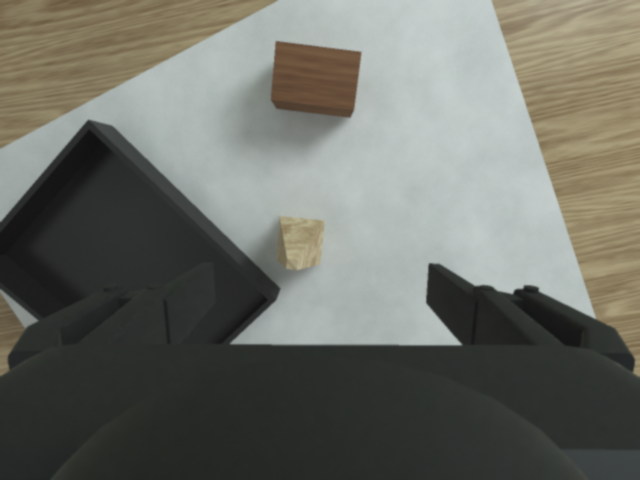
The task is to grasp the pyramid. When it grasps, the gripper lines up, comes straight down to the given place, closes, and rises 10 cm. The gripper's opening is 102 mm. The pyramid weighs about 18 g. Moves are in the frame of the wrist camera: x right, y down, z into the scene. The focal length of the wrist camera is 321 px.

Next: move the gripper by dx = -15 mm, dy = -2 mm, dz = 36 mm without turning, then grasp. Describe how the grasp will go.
It's held firmly, and lifts cleanly.

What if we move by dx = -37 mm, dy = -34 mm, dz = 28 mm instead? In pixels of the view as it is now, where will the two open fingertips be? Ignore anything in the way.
(166, 217) and (345, 217)

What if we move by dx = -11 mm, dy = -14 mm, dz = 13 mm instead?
(202, 253) and (398, 253)

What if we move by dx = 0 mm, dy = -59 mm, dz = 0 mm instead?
(214, 159) and (427, 160)
